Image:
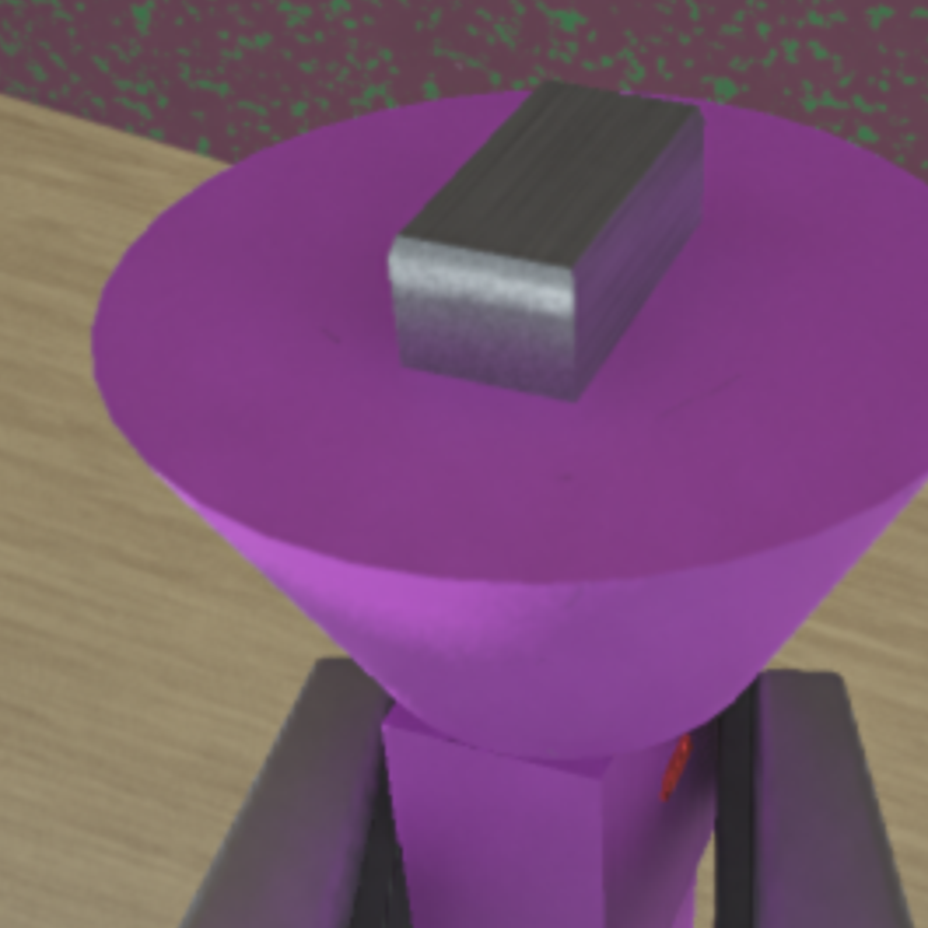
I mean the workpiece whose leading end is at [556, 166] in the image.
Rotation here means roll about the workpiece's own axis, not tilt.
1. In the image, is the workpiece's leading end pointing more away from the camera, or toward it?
Toward
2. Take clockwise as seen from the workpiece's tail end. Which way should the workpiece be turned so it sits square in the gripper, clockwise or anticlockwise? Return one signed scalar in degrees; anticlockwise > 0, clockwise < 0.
-17
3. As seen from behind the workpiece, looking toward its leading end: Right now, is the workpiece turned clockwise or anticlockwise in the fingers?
Anticlockwise
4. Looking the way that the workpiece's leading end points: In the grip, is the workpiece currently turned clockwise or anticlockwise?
Anticlockwise
